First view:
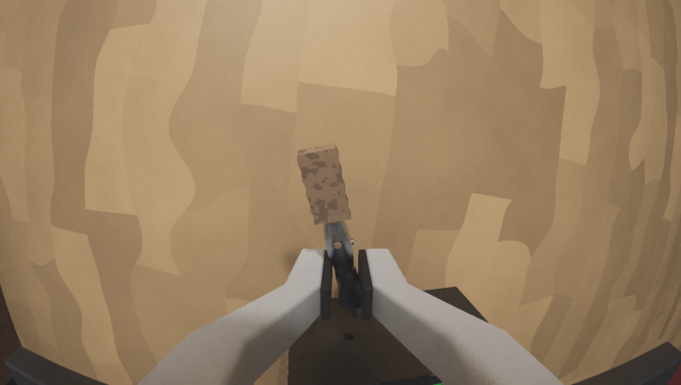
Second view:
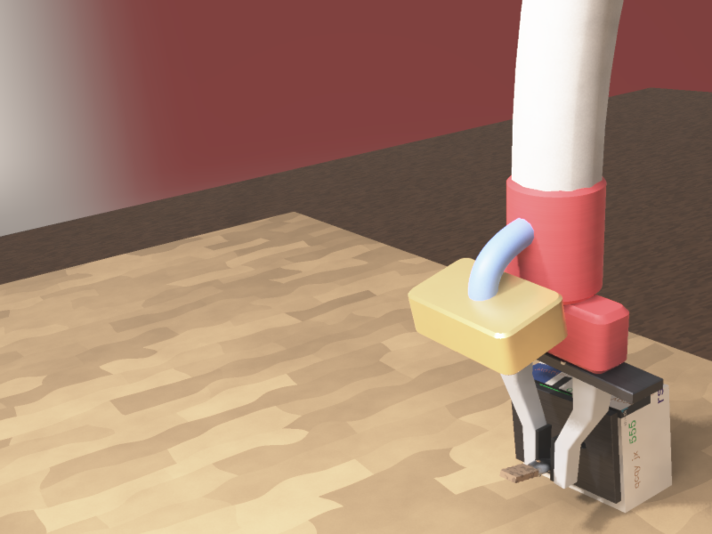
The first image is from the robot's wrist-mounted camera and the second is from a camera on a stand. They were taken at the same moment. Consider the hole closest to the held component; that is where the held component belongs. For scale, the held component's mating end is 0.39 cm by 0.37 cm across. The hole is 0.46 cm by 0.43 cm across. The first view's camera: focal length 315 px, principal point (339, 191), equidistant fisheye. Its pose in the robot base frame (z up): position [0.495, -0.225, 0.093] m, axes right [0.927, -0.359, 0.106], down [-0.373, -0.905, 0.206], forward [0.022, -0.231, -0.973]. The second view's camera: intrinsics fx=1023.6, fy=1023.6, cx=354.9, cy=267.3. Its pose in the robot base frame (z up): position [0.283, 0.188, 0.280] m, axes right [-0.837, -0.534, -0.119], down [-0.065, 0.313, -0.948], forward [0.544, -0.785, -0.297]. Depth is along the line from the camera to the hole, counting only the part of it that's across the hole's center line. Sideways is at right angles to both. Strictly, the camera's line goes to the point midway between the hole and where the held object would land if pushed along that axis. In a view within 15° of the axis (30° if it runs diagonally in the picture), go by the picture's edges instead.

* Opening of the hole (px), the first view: (348, 336)
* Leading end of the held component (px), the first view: (356, 314)
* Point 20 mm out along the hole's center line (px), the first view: (349, 289)
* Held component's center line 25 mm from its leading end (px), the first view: (344, 268)
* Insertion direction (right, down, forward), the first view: [0.00, 0.98, 0.21]
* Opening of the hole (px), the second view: (582, 445)
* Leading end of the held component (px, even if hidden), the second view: (572, 457)
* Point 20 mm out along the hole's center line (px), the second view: (558, 458)
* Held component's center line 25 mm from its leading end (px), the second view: (549, 463)
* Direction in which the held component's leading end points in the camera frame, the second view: [0.66, -0.01, 0.75]
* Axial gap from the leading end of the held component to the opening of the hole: 5 mm
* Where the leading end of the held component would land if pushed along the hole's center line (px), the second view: (578, 453)
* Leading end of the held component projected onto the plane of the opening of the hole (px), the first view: (355, 325)
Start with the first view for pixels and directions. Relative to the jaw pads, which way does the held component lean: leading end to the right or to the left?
Right
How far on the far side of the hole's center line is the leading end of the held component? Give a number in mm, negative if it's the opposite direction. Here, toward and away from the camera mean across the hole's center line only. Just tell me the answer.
7
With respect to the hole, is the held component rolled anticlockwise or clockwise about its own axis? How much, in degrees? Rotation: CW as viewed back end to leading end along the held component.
Can't tell exactly from this view: probably between 27° clockwise and 9° anticlockwise. A closer look or another angle would help.
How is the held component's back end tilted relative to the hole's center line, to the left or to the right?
Left
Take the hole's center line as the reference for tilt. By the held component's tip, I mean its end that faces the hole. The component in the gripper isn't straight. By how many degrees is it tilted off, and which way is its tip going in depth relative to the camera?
19°, tip away from the camera
